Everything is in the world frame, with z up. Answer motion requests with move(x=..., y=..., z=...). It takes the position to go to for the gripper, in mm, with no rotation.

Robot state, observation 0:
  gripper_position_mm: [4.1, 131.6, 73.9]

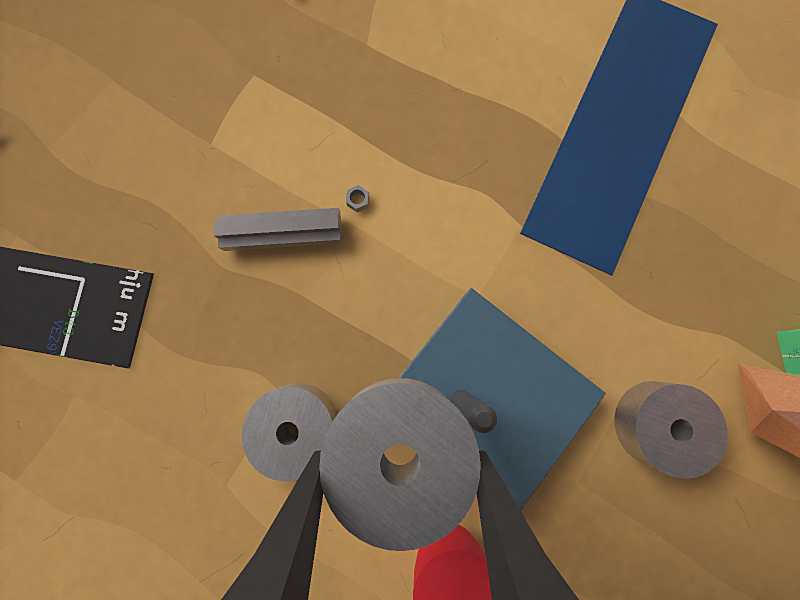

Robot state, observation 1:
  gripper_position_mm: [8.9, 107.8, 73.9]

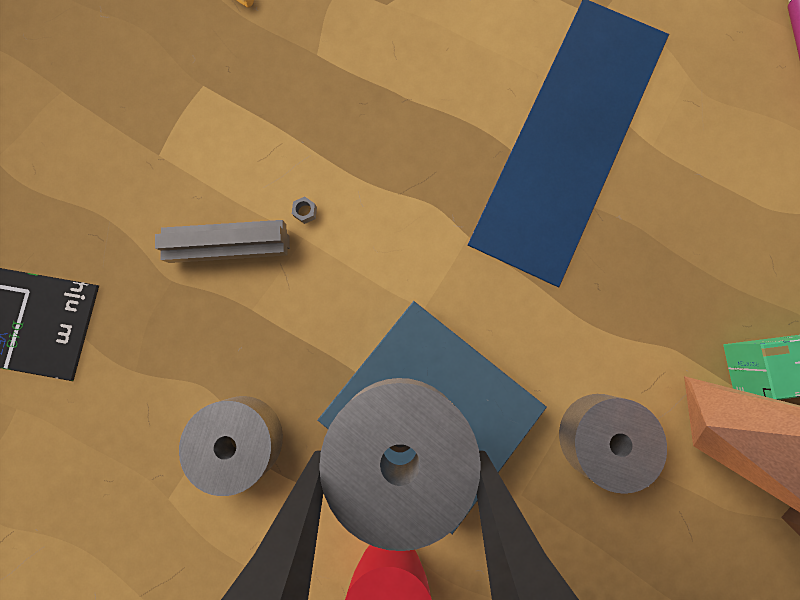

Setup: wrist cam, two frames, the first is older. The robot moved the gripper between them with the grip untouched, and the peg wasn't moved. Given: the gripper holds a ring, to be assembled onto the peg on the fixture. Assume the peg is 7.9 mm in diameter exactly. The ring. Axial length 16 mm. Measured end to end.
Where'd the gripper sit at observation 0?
[4.1, 131.6, 73.9]
